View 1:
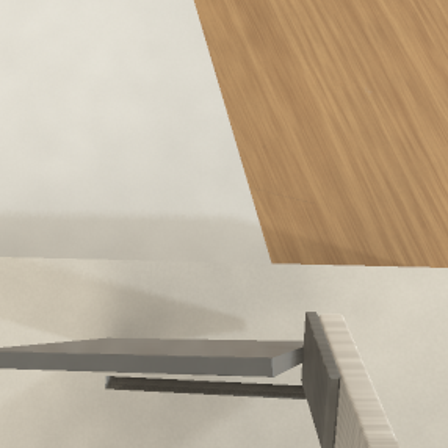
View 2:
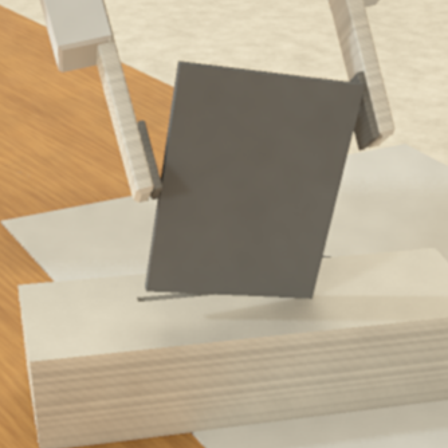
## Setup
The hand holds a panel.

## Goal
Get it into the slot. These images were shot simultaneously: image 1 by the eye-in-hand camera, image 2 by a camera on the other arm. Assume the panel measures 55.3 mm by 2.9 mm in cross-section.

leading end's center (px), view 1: (208, 345)
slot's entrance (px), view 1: (211, 387)
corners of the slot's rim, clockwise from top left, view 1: (105, 375), (322, 386), (323, 400), (105, 389)
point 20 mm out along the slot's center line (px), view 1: (205, 397)
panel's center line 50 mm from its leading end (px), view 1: (146, 356)
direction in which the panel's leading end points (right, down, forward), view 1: [0.32, 0.29, 0.90]
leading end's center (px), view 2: (230, 293)
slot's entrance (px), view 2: (221, 291)
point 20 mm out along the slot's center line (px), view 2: (222, 235)
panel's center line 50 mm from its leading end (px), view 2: (260, 140)
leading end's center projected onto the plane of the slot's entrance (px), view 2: (230, 306)
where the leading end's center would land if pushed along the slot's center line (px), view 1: (210, 344)
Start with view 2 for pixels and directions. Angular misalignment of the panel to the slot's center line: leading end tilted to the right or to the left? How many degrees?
left, 9 deg
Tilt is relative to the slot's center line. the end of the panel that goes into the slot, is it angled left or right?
left
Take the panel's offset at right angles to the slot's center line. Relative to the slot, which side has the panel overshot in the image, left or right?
Right
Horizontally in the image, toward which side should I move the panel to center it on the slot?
The left.
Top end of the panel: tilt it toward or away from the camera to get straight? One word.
toward
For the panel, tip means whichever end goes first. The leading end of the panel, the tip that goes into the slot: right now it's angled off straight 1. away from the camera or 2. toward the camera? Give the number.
2
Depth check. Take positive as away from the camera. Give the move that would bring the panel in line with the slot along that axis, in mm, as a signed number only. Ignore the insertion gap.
+10.1
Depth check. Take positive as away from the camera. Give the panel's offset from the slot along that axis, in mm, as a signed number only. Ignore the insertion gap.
-10.1
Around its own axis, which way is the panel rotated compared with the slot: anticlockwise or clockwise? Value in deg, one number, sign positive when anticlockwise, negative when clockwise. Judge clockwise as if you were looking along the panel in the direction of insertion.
2
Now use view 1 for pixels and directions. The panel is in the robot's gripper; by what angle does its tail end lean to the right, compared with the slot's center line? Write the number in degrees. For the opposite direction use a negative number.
-10
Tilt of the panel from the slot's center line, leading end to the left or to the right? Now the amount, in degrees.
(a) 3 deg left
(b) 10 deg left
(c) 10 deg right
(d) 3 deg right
c
